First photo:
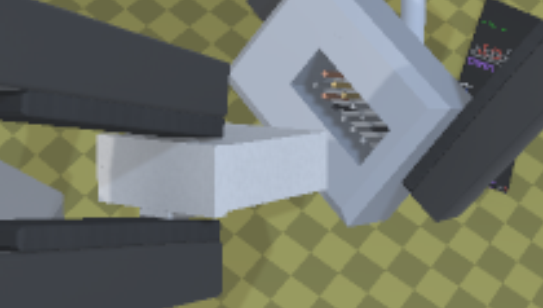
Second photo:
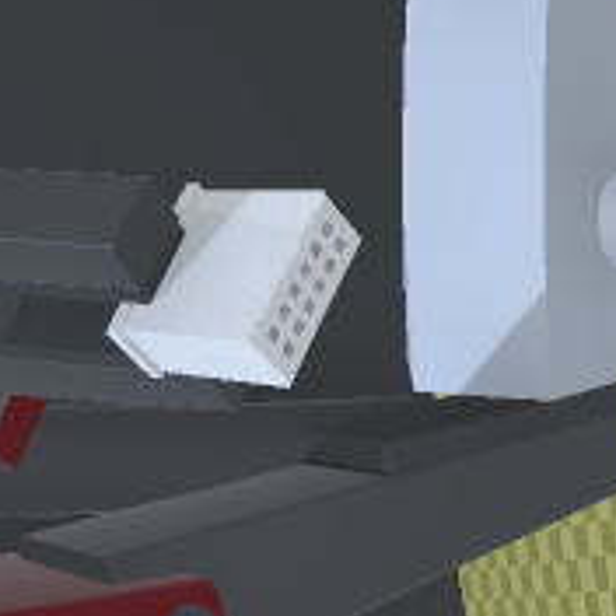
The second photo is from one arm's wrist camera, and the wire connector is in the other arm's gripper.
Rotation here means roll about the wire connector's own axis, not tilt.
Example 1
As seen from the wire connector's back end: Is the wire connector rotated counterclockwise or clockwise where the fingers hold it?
Clockwise
